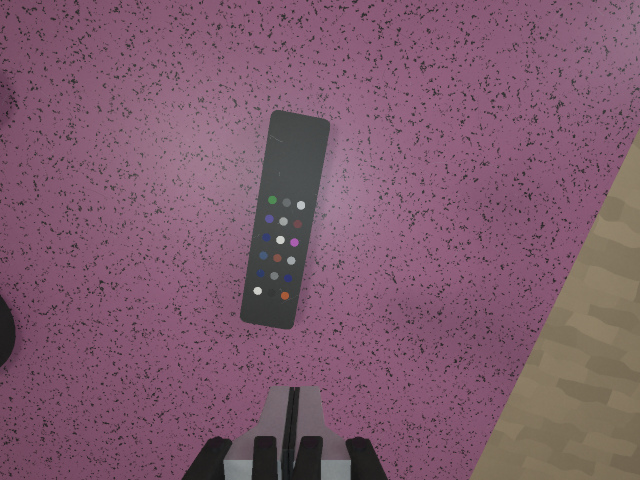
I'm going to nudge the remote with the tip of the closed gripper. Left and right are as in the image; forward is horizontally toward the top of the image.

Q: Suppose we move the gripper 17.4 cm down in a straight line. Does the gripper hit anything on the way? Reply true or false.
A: true
